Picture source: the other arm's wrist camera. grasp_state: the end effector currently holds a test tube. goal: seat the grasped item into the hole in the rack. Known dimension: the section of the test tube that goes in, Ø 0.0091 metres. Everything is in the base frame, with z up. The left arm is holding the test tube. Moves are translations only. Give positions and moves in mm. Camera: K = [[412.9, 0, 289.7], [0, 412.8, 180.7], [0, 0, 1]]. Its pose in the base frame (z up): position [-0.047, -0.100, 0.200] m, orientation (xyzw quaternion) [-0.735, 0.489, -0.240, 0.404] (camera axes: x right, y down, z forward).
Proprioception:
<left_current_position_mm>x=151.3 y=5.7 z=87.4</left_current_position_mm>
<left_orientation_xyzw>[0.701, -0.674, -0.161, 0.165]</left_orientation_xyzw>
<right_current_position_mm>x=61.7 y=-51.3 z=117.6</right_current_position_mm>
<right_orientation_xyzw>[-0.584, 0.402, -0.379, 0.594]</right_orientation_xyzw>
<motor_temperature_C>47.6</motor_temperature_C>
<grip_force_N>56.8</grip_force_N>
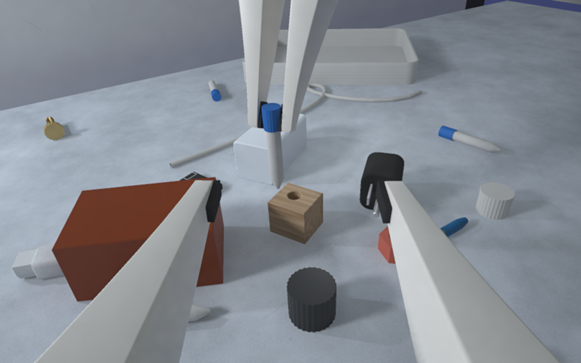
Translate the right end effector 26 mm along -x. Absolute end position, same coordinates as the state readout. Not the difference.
x=35.7 y=-51.3 z=117.6
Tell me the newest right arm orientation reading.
[-0.584, 0.402, -0.379, 0.594]
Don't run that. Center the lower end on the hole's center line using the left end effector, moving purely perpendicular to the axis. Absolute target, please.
x=167.0 y=1.2 z=87.4
